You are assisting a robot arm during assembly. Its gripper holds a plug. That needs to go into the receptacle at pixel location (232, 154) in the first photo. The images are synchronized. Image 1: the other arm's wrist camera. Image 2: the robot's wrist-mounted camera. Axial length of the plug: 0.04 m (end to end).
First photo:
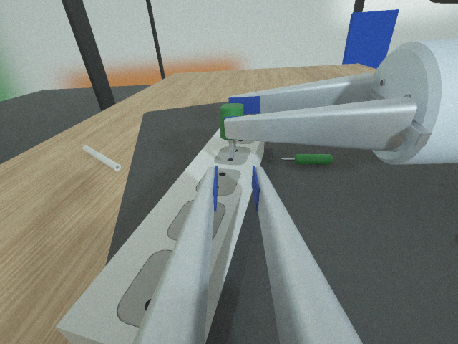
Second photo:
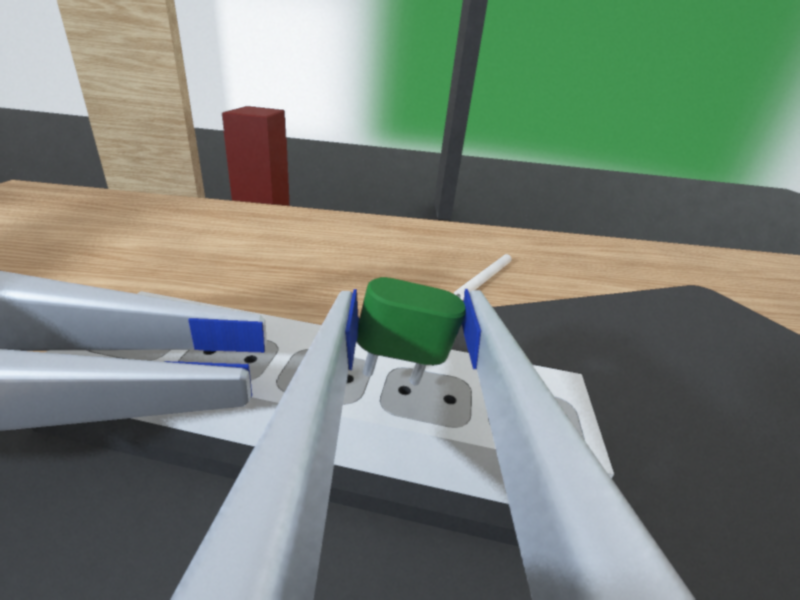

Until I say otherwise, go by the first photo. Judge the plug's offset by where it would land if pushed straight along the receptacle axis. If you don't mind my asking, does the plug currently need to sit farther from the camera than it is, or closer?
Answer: farther
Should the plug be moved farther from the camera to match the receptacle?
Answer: Yes
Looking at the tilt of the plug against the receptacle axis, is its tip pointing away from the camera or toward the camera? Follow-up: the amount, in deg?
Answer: Toward, 9 degrees
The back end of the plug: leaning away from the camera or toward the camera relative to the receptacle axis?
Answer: Away
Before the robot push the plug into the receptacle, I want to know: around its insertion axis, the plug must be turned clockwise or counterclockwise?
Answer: Clockwise
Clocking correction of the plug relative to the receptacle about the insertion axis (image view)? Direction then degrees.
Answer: CW 11 deg
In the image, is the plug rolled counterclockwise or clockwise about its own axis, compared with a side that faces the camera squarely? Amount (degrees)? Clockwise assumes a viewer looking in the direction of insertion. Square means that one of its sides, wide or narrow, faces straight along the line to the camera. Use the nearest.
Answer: Clockwise, 4 degrees
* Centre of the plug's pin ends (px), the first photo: [232, 153]
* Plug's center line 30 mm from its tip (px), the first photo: [232, 118]
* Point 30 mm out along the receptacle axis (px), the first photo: [231, 124]
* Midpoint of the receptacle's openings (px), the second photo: [427, 394]
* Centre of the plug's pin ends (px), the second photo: [391, 377]
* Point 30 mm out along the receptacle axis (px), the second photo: [437, 336]
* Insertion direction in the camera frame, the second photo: [-0.10, 0.86, 0.51]
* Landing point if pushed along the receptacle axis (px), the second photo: [389, 394]
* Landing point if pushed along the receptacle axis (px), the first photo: [233, 163]
